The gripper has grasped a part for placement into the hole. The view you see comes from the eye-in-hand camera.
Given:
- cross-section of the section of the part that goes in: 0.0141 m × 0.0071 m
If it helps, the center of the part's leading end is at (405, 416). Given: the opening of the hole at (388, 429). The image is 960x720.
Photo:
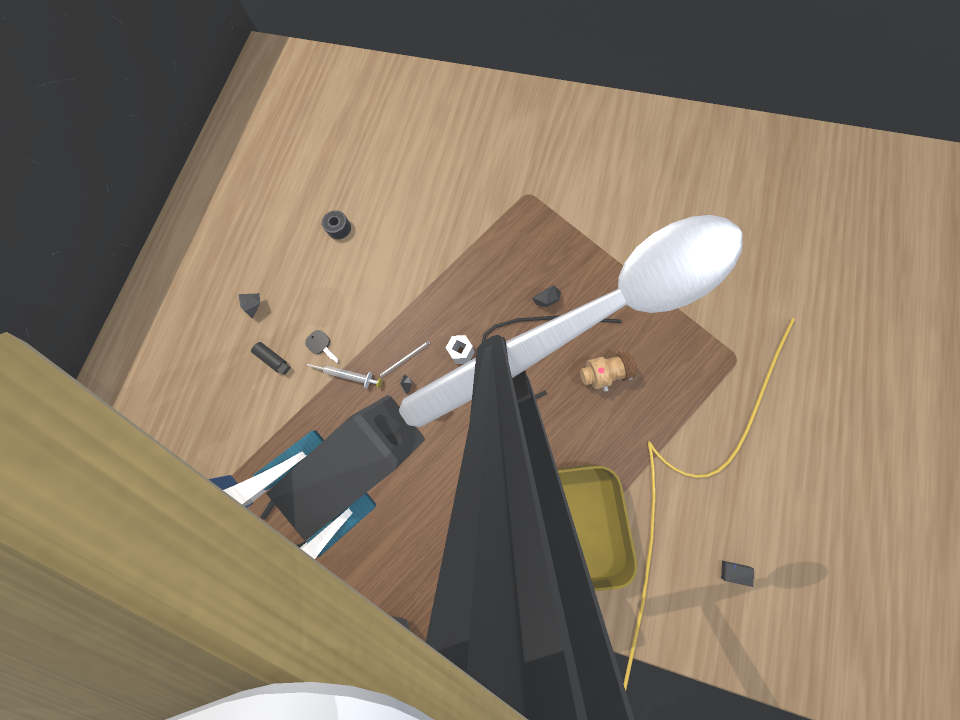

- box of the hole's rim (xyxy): [374, 414, 402, 445]
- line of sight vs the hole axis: 55 deg
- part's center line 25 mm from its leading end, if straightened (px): (446, 381)
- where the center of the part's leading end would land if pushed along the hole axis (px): (393, 426)

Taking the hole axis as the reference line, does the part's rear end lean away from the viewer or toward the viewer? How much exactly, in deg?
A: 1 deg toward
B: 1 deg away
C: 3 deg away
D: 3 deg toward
C

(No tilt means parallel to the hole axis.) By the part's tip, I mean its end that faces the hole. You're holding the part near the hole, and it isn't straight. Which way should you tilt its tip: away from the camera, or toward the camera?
away

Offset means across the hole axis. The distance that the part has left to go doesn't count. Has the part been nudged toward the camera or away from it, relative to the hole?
Away from it

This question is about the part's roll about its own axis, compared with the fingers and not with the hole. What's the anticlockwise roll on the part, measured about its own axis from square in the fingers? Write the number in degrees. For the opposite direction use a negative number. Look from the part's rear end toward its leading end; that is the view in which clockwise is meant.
-14

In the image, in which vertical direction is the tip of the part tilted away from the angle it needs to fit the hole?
Up

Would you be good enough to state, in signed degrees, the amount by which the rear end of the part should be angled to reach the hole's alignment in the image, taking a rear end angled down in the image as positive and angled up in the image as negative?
-10°

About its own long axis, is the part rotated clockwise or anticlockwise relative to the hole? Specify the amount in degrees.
8 deg anticlockwise

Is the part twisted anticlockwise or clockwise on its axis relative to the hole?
anticlockwise
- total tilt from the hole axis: 11 deg
